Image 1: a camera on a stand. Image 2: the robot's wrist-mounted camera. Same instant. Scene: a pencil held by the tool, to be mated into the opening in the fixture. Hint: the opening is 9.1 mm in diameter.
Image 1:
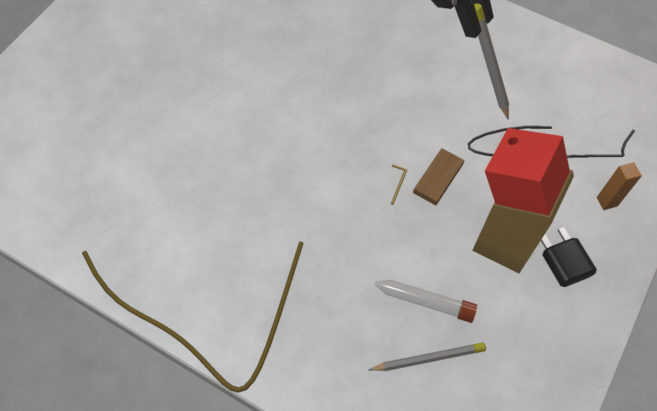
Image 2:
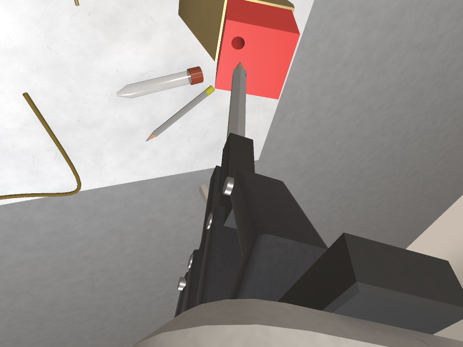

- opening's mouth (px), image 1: (512, 141)
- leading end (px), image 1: (508, 119)
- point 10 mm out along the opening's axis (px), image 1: (510, 133)
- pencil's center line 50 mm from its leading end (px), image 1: (495, 74)
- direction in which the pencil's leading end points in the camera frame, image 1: [0.38, 0.65, 0.66]
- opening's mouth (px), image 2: (238, 43)
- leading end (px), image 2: (240, 62)
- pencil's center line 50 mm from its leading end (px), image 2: (237, 103)
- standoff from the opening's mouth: 28 mm
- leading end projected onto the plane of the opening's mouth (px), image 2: (239, 43)
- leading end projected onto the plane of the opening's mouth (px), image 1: (514, 141)
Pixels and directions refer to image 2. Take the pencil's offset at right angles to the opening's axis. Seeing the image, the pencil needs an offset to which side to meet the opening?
The left
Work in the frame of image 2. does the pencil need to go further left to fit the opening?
yes
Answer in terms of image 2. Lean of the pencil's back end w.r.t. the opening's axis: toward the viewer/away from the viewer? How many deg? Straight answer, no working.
toward, 3°
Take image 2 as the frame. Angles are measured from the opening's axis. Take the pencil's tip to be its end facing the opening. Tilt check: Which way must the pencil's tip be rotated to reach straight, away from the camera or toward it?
The tip must be rotated 3° toward the camera.
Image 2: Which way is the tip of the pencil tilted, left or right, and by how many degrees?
Right, 2 degrees
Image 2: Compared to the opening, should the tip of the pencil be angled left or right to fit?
Left.
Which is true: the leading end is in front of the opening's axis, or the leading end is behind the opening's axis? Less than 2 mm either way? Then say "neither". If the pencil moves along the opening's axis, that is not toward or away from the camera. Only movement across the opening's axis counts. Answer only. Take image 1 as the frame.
neither
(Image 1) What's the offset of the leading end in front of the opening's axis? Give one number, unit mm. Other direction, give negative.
+1
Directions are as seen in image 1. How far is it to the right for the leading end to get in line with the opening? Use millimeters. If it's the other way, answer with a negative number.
-1
